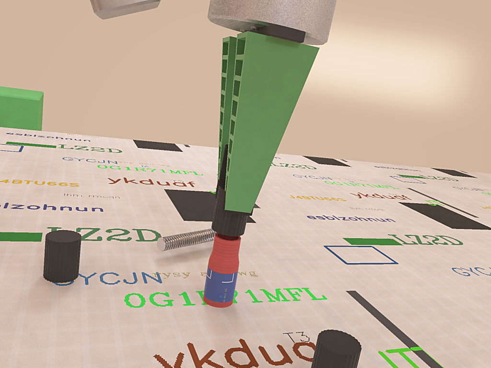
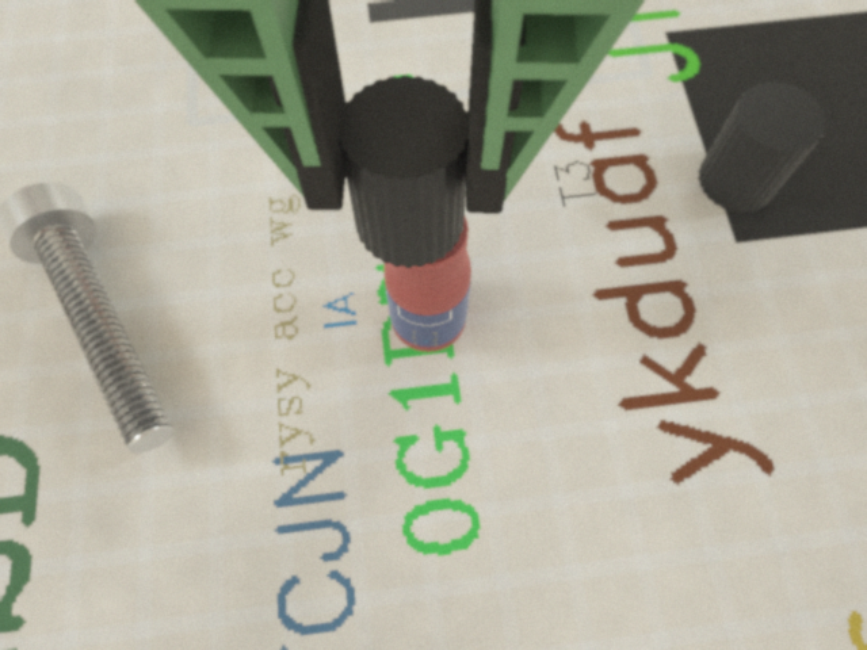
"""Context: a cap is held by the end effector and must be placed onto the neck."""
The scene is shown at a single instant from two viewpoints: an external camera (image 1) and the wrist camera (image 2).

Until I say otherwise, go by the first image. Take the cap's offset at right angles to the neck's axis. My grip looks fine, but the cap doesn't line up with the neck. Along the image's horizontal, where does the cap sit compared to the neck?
To the left of it.

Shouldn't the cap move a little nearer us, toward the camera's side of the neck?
Yes

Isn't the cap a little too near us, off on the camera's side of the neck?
No

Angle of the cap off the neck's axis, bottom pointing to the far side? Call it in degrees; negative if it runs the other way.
-0.5
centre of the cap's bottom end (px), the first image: [227, 230]
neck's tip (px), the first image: [228, 236]
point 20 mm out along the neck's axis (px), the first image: [232, 208]
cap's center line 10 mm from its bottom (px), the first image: [230, 216]
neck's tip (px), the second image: [426, 228]
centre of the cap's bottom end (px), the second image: [409, 220]
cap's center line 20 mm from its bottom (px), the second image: [406, 161]
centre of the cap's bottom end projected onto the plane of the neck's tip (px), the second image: [410, 228]
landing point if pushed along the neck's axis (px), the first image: [227, 234]

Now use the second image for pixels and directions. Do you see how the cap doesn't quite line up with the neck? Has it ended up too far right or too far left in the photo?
It's ended up too far left.

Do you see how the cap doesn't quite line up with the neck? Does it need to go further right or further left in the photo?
It needs to go further right.
